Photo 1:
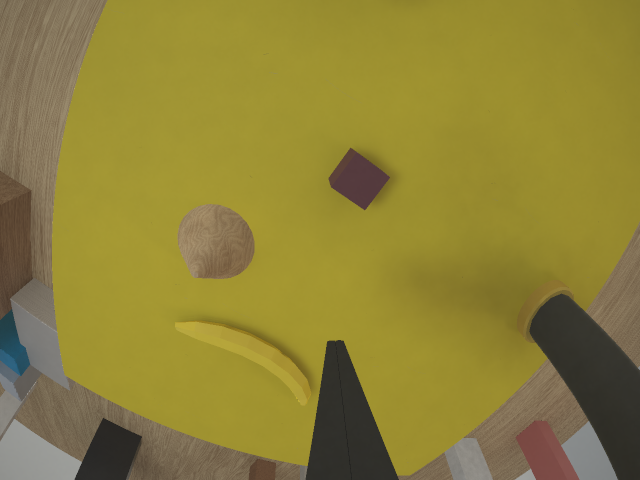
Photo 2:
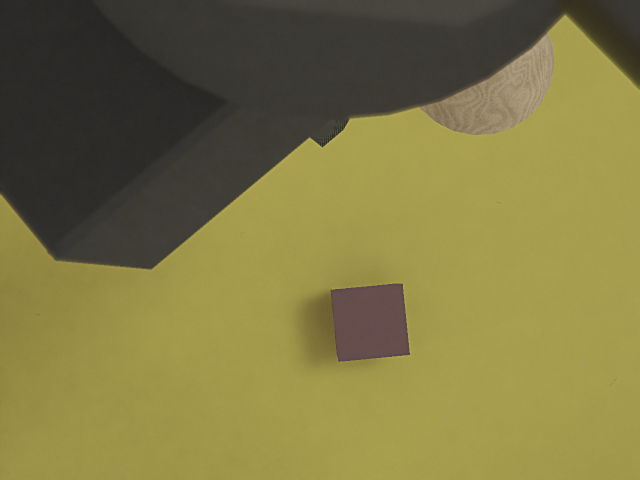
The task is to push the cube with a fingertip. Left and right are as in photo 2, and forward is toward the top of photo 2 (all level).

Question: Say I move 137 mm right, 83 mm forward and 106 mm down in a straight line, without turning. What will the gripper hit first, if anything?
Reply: Nothing
